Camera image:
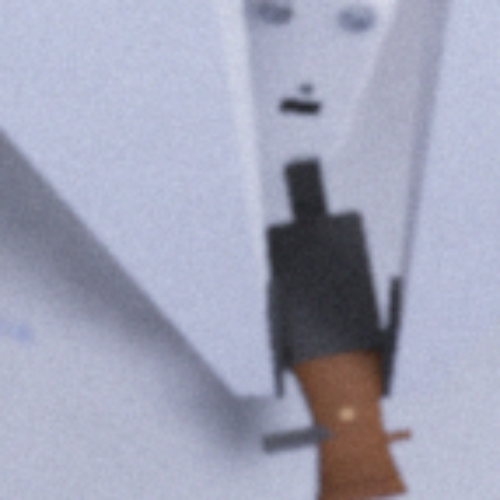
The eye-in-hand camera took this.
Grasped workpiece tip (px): (301, 165)
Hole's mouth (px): (300, 107)
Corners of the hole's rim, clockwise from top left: (282, 97), (323, 101), (318, 116), (277, 112)
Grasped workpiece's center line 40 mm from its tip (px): (356, 471)
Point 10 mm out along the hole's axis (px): (299, 177)
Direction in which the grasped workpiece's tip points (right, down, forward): [-0.17, -0.97, 0.16]
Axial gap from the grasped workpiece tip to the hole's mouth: 10 mm
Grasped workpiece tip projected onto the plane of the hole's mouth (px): (302, 95)
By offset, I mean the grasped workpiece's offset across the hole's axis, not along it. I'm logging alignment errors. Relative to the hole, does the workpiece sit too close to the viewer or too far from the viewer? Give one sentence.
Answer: It sits too close to the viewer.
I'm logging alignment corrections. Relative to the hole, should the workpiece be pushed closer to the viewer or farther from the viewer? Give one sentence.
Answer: It should be pushed farther from the viewer.
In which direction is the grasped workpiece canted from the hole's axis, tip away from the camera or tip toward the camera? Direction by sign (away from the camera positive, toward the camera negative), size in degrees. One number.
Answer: -3
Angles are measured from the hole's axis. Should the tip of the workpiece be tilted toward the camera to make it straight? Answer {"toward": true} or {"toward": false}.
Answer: {"toward": false}
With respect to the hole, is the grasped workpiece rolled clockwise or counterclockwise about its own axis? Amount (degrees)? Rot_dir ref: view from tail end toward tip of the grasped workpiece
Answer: Hard to tell from this view: probably between 15° clockwise and 26° counterclockwise. I'd look again from closer, or from another side.
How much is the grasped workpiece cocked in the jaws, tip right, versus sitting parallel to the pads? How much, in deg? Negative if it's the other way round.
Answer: -10
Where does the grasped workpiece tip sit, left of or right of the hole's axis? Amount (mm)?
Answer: 0 mm
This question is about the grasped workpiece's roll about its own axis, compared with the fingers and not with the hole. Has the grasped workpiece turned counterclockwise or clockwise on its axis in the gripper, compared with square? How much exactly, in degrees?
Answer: Can't tell exactly from this view: somewhere between 17° clockwise and 24° counterclockwise. A closer look or another angle would help.
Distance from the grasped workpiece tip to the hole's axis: 3 mm
